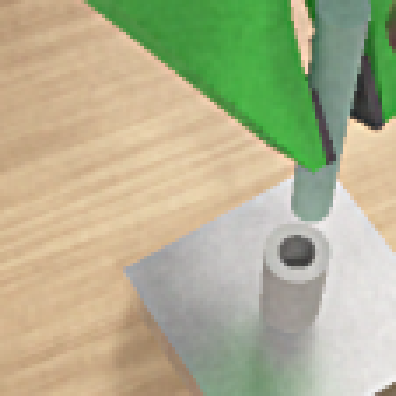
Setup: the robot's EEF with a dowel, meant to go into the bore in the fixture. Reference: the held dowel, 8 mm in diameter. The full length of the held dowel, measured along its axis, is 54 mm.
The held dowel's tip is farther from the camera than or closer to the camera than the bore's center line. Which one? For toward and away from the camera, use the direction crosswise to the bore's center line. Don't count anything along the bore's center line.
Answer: closer
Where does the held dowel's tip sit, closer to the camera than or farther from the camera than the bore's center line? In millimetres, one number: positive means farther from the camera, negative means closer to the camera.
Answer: -4.4
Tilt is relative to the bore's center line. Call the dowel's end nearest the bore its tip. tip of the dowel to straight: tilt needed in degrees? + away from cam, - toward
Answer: +2°
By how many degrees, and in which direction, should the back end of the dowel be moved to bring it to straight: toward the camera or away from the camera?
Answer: 2°, toward the camera
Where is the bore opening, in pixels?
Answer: (297, 251)
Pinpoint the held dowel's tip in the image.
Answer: (311, 204)
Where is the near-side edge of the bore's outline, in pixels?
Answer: (294, 268)
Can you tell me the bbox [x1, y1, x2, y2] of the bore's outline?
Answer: [278, 235, 316, 268]
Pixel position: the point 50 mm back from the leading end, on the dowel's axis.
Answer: (340, 24)
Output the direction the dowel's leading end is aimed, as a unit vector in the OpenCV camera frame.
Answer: [-0.03, 0.41, 0.91]
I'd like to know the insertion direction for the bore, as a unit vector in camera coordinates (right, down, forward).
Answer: [-0.02, 0.38, 0.93]
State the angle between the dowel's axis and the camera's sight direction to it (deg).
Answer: 33 degrees
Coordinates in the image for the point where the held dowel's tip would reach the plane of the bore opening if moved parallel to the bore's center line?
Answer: (301, 270)
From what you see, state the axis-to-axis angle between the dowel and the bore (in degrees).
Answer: 2 degrees
